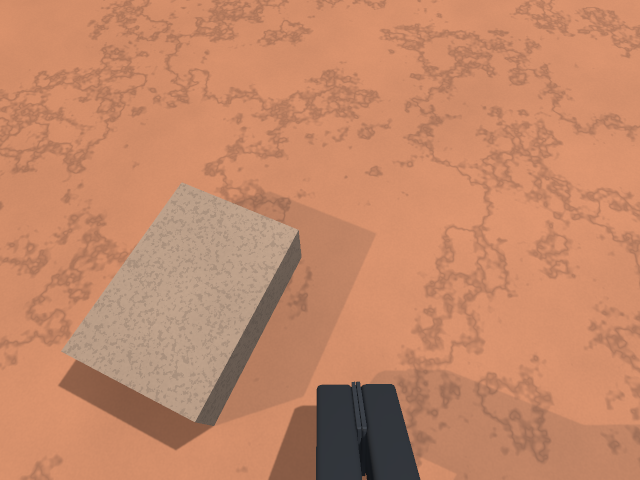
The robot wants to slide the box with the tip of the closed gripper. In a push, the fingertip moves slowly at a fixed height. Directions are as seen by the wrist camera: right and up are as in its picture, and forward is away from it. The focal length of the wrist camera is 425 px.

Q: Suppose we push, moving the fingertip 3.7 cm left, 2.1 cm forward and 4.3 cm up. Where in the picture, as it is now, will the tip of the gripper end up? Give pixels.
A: (246, 259)

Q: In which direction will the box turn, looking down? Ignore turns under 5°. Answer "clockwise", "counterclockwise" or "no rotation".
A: counterclockwise
